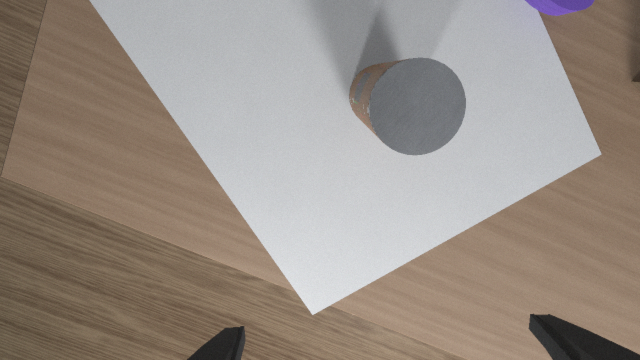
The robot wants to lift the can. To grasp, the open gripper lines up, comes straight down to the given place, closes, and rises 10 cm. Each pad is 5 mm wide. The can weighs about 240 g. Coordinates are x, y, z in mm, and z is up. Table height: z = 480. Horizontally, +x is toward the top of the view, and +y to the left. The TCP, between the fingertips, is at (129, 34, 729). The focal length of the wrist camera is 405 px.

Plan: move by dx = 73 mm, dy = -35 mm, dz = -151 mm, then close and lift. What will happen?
It's held firmly, and lifts cleanly.

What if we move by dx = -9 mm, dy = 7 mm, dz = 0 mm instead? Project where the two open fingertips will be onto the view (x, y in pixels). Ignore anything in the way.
(223, 359) and (501, 347)

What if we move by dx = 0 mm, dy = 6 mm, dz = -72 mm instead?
(256, 240) and (438, 232)

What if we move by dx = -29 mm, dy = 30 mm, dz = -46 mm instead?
(197, 325) and (399, 317)

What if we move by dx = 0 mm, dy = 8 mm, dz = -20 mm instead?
(231, 298) and (477, 288)

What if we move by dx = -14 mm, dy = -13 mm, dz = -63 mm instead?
(296, 276) and (483, 268)
